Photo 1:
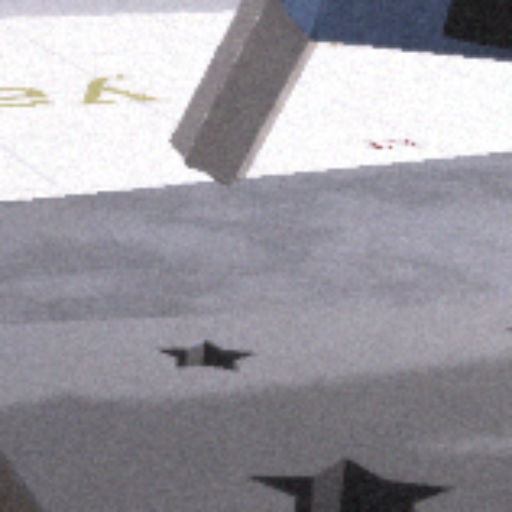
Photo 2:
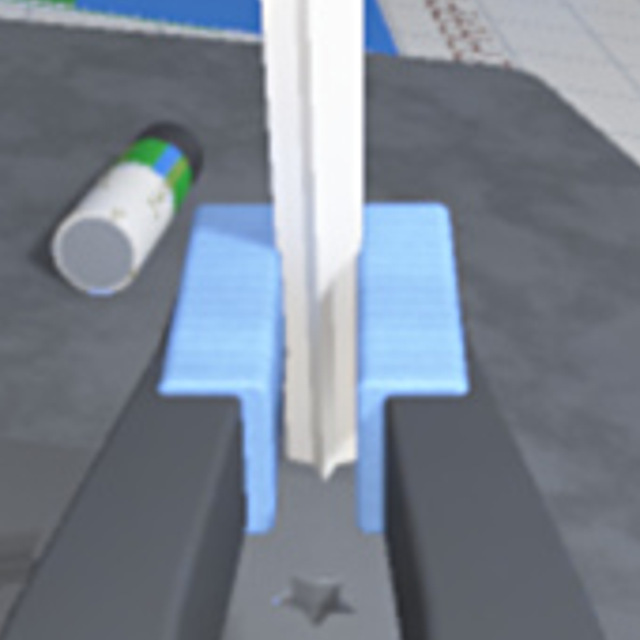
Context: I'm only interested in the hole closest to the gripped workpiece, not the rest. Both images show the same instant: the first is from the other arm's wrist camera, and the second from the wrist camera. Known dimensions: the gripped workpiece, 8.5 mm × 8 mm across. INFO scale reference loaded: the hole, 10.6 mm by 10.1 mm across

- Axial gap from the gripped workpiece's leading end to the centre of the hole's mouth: 19.7 mm
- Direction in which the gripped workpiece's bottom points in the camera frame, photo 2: [0.00, 0.68, 0.73]
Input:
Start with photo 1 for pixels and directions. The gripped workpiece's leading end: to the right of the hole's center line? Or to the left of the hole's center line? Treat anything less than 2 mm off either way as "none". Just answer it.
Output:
none
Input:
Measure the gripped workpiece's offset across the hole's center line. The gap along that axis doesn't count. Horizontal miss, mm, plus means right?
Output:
-1.6 mm
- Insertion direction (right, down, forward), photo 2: [-0.17, 0.89, 0.42]
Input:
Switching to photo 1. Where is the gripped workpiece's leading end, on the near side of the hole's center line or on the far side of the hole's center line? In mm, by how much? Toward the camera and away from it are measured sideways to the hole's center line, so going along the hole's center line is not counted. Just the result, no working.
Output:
2.7 mm to the near side
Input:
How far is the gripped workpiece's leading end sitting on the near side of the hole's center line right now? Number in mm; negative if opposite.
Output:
+2.7
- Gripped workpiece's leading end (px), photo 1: (204, 168)
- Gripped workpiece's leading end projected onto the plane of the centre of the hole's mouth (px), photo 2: (299, 584)
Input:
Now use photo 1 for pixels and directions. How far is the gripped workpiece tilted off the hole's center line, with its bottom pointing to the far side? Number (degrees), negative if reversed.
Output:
+2
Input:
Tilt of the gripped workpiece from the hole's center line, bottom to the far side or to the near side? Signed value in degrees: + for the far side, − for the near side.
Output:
+2
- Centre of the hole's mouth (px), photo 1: (205, 355)
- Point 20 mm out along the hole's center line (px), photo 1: (221, 159)
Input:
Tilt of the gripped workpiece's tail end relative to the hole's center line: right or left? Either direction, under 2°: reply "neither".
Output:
Right
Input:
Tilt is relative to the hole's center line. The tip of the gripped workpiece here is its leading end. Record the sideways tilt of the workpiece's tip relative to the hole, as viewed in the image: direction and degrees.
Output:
Left, 24°
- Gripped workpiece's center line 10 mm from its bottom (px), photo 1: (254, 74)
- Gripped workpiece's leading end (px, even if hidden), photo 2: (324, 452)
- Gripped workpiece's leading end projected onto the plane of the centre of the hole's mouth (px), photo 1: (188, 362)
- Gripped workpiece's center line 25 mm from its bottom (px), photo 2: (320, 311)
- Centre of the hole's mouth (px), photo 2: (315, 598)
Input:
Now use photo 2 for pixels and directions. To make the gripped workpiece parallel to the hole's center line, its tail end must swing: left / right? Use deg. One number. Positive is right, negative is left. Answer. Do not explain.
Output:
+7
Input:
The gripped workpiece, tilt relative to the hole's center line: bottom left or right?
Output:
Right
